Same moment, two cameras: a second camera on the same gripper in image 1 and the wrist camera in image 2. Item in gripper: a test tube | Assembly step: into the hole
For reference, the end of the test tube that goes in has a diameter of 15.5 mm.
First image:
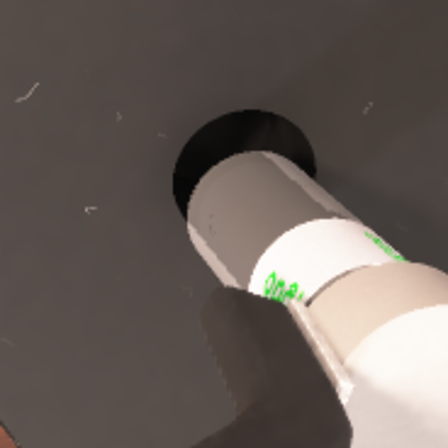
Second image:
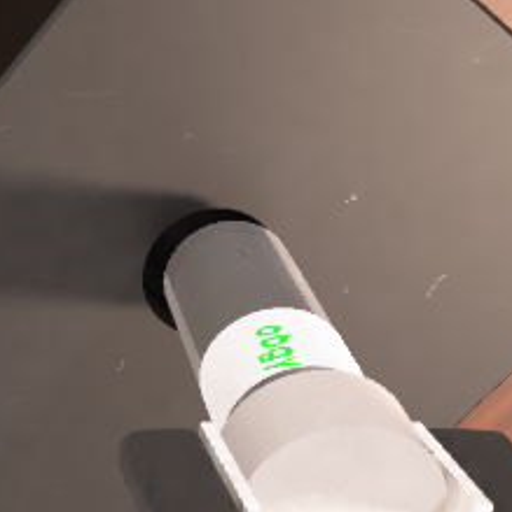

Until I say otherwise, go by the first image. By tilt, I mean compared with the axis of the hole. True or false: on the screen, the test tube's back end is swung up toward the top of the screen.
True
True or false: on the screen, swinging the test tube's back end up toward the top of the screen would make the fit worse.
True
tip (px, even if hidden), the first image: x=247, y=209
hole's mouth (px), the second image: x=211, y=273
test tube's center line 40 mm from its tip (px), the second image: x=308, y=446
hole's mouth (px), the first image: x=244, y=177
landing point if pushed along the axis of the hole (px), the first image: x=236, y=192
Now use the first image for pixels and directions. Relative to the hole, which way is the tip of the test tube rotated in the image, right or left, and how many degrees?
Left, 4.2 degrees
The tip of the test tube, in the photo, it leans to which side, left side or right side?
left
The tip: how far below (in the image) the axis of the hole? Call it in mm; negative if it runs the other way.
1.9
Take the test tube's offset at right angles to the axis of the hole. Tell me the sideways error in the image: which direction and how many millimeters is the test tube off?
Left, 0.7 mm
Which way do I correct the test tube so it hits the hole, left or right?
right
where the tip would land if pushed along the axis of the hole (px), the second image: x=213, y=258
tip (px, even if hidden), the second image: x=225, y=274
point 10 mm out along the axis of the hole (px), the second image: x=231, y=302
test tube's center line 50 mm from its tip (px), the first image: x=425, y=397
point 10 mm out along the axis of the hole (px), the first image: x=263, y=208
